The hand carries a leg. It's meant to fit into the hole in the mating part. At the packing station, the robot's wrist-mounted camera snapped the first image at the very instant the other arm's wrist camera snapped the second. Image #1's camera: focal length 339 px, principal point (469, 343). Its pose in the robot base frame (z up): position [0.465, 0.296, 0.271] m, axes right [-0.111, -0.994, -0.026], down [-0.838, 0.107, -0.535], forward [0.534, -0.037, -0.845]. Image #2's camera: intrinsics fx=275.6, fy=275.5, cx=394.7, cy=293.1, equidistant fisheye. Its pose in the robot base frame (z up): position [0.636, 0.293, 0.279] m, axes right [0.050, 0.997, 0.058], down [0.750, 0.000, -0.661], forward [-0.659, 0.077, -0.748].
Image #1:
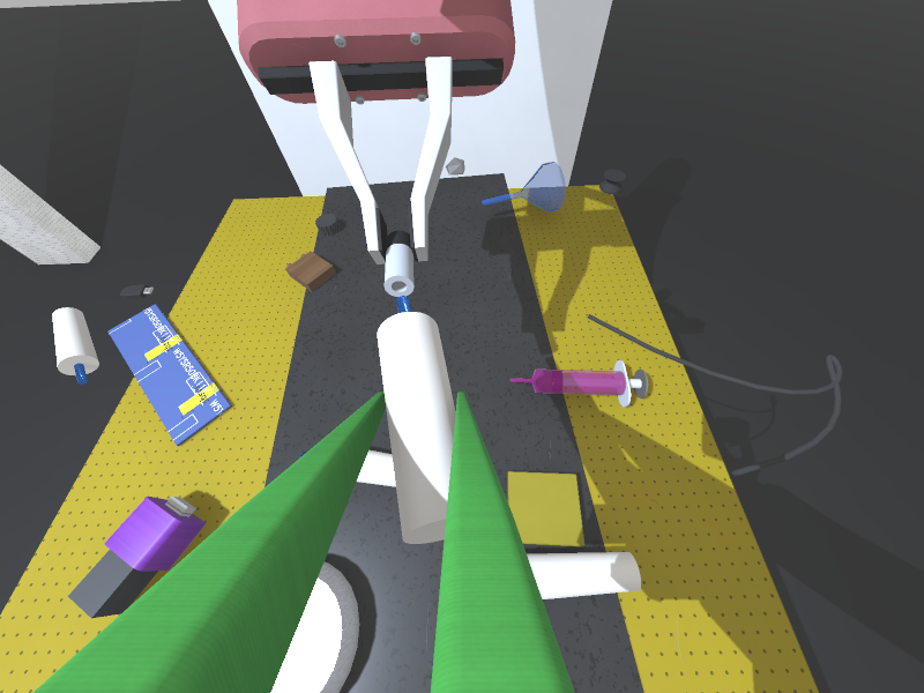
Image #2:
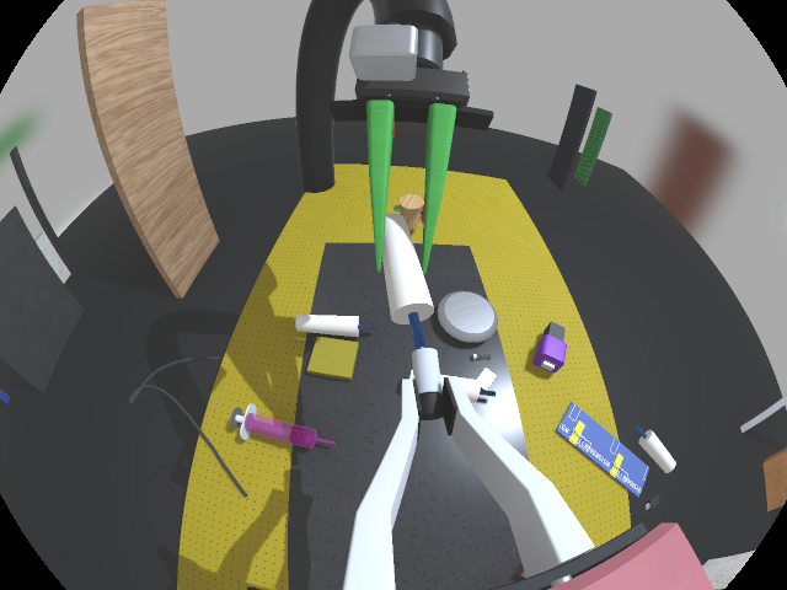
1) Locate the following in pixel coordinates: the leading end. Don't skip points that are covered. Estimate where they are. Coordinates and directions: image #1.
(402, 300)

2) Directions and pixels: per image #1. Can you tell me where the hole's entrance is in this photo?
(399, 286)

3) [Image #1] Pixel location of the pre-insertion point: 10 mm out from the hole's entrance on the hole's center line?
(398, 303)

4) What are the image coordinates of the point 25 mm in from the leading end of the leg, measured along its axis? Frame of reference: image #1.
(409, 341)

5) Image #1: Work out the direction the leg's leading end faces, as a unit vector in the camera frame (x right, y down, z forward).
[-0.23, -0.73, 0.64]

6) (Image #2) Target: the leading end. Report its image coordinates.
(420, 349)

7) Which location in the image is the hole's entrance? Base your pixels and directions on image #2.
(424, 353)

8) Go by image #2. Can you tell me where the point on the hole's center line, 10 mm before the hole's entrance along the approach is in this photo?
(422, 336)

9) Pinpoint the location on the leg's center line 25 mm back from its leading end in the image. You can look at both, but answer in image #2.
(411, 308)

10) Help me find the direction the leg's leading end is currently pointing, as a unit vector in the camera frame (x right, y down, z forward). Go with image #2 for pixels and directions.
[0.17, 0.83, -0.52]

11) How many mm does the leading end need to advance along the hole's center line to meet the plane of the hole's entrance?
4.4 mm

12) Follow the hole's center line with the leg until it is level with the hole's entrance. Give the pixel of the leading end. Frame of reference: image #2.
(421, 356)

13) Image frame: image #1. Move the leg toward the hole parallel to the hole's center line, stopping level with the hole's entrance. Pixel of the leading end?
(402, 293)

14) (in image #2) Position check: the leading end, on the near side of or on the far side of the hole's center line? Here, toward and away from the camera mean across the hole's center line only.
far side

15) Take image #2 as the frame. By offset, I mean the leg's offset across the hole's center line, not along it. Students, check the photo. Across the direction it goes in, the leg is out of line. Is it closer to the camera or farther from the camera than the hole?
Farther

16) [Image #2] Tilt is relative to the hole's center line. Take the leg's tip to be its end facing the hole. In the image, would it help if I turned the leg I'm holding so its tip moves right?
No

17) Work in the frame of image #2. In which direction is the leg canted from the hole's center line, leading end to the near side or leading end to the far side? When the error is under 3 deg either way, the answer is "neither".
far side

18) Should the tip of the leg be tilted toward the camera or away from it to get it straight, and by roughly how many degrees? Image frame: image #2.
Toward the camera, 6°

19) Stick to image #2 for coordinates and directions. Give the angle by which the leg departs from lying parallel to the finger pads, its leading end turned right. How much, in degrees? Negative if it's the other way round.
14

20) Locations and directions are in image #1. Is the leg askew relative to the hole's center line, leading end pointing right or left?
left
